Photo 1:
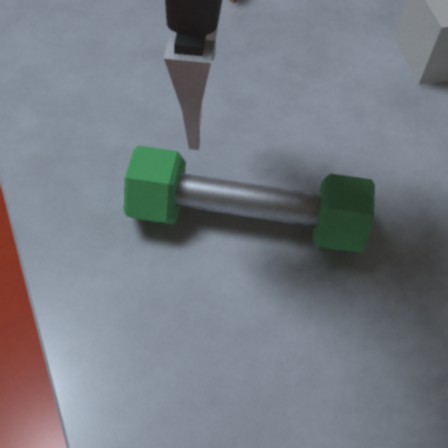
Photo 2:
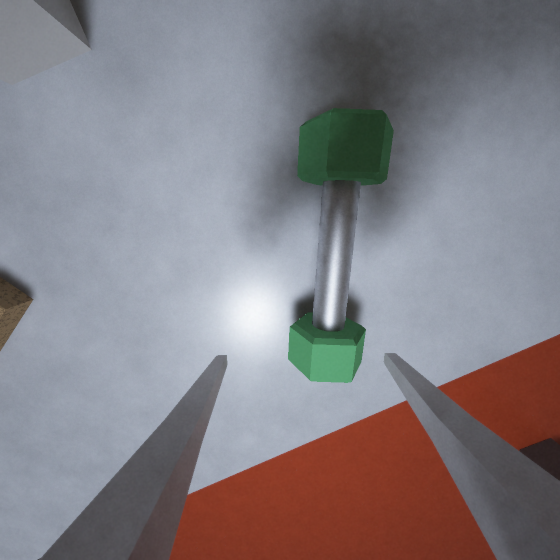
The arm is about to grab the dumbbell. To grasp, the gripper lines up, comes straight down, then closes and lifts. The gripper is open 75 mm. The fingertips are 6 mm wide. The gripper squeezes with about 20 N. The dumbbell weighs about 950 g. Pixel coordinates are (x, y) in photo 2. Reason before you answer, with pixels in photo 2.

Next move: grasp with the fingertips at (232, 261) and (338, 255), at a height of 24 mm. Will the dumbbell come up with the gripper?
Way in: a finger hits the dumbbell at (343, 255).
Answer: No
